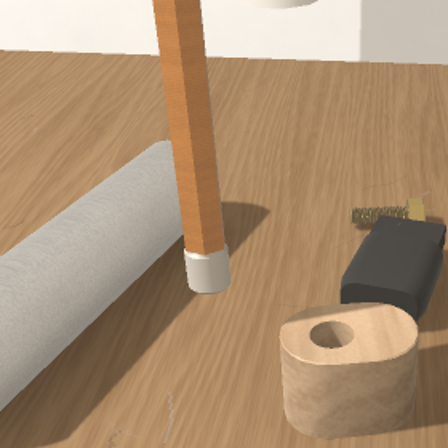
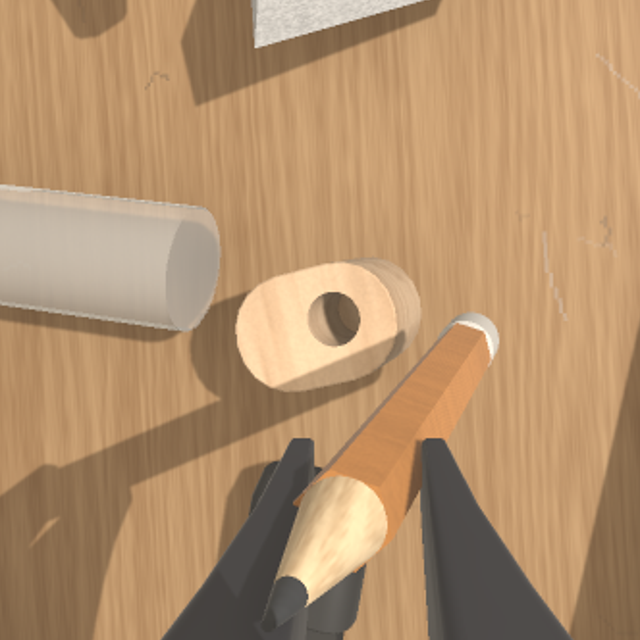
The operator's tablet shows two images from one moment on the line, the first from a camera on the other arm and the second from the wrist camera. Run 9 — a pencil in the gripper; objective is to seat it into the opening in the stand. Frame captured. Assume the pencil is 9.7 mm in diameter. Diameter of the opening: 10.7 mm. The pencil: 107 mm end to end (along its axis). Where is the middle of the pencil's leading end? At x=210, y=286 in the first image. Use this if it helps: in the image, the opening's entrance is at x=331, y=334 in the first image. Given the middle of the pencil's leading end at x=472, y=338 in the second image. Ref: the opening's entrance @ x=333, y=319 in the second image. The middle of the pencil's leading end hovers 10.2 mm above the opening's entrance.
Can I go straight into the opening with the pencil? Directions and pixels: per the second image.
Not yet. Swing the pencil's rear end 4° up in the image, pivoting on its leading end. Move the pencil 28.6 mm left and 1.6 mm up in the image. Then guide it straight in.
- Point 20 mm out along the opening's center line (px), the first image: x=330, y=262
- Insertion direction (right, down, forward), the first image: [-0.03, 0.80, 0.59]
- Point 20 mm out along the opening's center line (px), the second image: x=300, y=331
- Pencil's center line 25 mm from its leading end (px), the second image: x=449, y=369
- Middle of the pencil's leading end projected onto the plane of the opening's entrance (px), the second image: x=480, y=331
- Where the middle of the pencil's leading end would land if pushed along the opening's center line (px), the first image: x=214, y=321
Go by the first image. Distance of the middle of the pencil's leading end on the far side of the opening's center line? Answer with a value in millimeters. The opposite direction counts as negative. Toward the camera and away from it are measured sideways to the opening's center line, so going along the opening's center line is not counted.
8.4
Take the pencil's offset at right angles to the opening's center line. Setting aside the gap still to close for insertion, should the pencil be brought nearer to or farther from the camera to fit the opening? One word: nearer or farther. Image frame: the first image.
nearer
